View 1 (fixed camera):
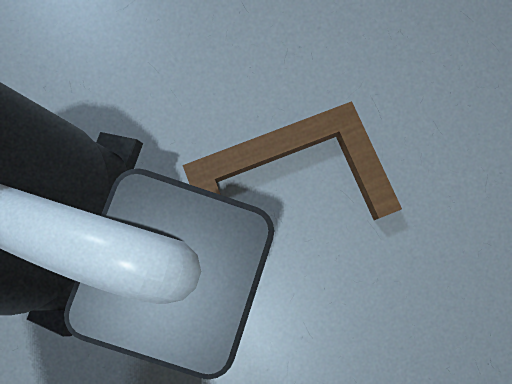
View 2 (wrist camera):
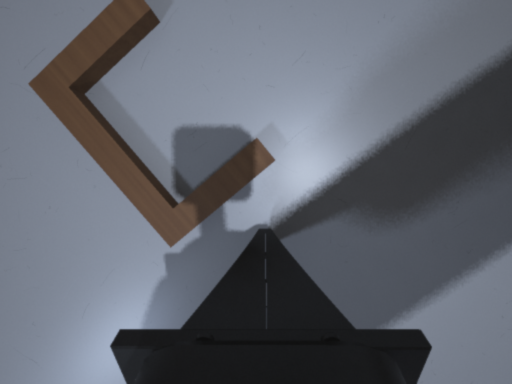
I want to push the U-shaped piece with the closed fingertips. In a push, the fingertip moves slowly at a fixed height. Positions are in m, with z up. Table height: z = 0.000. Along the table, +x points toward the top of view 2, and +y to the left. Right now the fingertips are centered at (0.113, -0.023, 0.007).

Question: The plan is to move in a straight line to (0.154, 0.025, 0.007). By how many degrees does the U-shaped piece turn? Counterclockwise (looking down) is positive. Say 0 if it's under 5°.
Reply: 0
